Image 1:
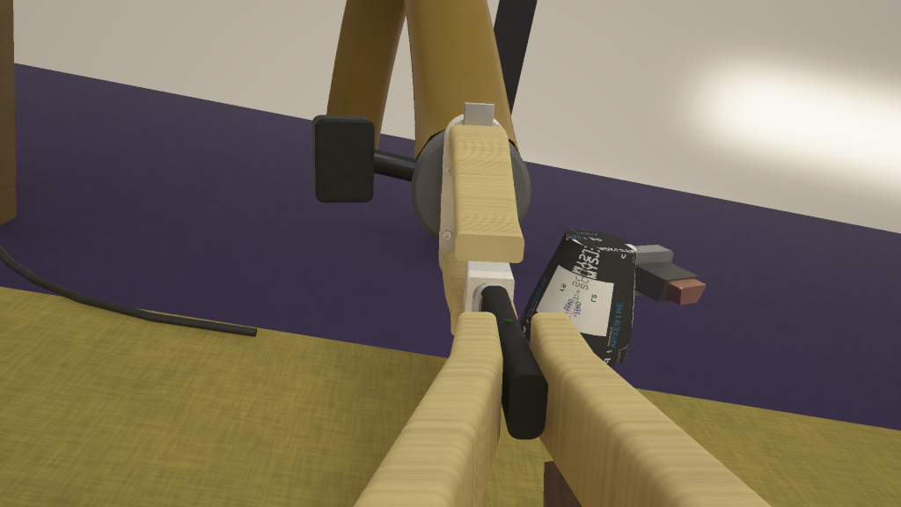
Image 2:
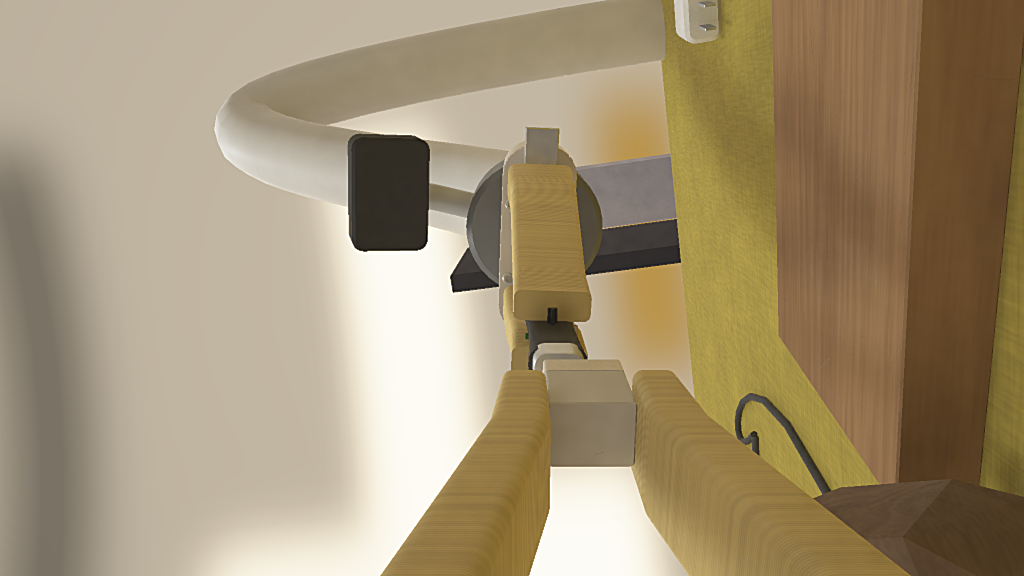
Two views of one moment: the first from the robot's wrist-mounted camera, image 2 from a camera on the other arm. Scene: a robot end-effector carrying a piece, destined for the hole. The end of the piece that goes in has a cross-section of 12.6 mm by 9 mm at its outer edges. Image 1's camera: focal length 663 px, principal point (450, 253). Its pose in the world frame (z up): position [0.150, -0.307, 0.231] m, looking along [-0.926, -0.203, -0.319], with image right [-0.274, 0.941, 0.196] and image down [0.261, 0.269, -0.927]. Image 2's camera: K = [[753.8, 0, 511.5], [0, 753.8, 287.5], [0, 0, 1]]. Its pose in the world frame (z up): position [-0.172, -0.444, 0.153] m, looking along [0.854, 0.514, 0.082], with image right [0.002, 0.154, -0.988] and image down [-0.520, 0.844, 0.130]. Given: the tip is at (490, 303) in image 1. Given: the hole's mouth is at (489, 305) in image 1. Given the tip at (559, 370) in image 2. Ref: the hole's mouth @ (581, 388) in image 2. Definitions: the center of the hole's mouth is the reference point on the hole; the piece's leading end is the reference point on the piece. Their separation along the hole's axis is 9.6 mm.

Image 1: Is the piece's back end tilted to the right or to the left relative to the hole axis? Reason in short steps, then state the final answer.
Tip at (490, 303)
50 mm back along its center line: (519, 384)
If it were straight, that would be at (504, 385)
The difference has a component of 14.5 px to the right
At about 4.62 px/mm, that's 14.5 / 4.62 = 3.1 mm
Its back end leans asin(3.1 / 50) = 4° that way, so its tip points to the left
=> Right
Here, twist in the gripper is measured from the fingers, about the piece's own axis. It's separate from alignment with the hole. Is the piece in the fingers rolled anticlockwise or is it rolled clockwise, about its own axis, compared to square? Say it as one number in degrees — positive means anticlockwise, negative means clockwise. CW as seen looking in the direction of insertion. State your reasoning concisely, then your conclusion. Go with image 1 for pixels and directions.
Across its tip, its midline runs from (476, 302) to (505, 303)
Square in the fingers, that would run from (476, 303) to (505, 302)
So it's rolled about 2° clockwise
=> -2
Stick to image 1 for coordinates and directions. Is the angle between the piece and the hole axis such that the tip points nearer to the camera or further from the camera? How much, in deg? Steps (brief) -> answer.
If it were straight, the piece would be seen about 21° from end-on
It's seen about 22° from end-on
Its back end leans 22 - 21 = 1° further from the camera, so its tip points nearer to the camera
=> Nearer, 1°
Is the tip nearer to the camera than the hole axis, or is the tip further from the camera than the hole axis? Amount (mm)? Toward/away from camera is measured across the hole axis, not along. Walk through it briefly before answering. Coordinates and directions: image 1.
Image 1: tip at (490, 303), hole at (489, 305)
Image 2: tip at (559, 370), hole at (581, 388)
Let g be the gap along the axis, d the offset away from image 1's camera, and s the offset to the right in image 1
s ≈ 0.5 mm
In image 1 it looks -0.6 mm out along the axis: 0.36 g + 0.93 d = -0.6
In image 2 it looks 5.2 mm out along the axis: 0.4 g - 0.4 d - 0.83 s = 5.2
Solving: g = 9.7 mm, d = -4.4 mm
=> Nearer, 4.4 mm
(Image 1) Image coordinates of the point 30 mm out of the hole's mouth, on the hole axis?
(496, 346)
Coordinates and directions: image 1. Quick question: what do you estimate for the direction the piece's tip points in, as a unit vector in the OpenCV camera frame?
[-0.07, -0.28, 0.96]
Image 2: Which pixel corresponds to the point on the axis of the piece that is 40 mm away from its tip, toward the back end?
(550, 328)
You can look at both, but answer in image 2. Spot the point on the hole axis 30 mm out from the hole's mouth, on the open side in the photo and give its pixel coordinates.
(571, 344)
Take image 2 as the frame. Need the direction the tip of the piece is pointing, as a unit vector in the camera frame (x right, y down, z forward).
[0.00, 0.20, -0.98]
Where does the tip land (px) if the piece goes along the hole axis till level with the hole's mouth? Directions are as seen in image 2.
(561, 386)
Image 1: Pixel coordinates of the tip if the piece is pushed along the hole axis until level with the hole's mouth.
(488, 291)
